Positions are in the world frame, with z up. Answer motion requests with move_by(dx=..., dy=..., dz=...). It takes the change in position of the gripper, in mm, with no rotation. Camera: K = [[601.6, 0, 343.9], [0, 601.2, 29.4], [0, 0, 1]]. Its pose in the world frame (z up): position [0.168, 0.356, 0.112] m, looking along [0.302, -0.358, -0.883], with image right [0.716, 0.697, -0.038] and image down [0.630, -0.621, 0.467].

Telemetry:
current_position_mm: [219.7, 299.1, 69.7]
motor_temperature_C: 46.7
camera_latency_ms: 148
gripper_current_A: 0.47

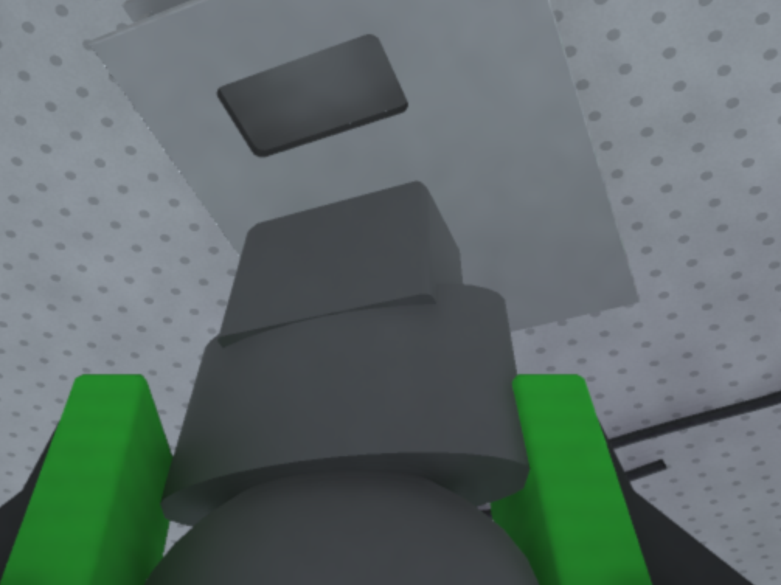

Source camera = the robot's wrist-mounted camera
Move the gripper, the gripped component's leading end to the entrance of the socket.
move_by(dx=-13.5, dy=2.1, dz=-22.2)

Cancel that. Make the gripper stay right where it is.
move_by(dx=0.0, dy=0.0, dz=0.0)
